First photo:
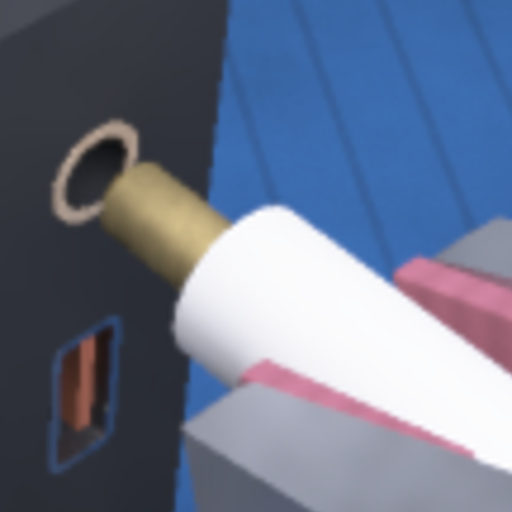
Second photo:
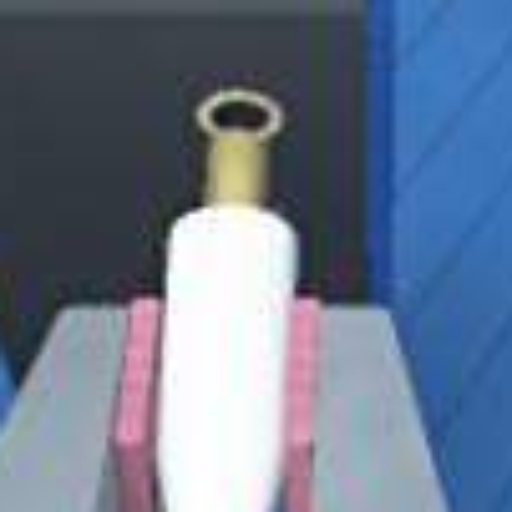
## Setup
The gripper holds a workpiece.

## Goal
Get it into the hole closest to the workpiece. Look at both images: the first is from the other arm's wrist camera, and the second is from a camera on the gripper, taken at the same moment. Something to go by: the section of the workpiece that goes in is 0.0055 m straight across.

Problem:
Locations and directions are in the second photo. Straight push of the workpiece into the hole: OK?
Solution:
Yes. It's lined up and straight, so push it straight in.

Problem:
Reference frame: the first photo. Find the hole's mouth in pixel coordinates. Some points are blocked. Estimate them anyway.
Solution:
(95, 173)

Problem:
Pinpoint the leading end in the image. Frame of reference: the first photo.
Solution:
(123, 192)

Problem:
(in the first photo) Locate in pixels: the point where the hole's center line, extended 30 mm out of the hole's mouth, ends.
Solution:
(427, 430)

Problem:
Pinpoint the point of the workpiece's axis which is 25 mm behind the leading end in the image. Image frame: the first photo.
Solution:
(397, 408)

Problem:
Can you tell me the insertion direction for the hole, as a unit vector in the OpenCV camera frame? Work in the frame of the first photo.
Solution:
[-0.64, -0.60, 0.48]

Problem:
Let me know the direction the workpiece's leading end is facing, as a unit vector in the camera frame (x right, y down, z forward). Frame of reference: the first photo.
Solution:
[-0.64, -0.60, 0.48]

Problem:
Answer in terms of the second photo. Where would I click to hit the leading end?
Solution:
(239, 140)

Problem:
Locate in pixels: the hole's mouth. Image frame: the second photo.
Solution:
(240, 116)

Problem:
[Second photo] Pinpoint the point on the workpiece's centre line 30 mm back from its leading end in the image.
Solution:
(223, 435)

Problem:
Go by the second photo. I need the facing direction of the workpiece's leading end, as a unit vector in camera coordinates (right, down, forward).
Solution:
[0.01, -0.85, 0.53]

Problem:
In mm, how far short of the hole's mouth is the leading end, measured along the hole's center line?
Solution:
2.7 mm

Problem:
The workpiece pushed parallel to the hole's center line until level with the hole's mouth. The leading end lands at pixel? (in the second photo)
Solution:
(240, 116)

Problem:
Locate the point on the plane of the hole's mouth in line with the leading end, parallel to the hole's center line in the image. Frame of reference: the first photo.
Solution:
(96, 171)
